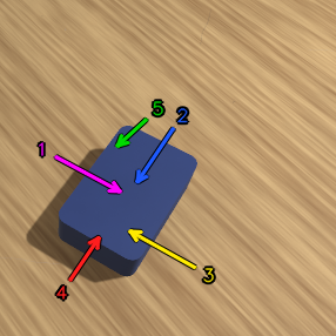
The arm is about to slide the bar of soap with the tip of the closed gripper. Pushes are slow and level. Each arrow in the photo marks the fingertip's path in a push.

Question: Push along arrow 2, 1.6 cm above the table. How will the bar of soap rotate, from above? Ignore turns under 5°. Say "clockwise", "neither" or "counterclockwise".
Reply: neither
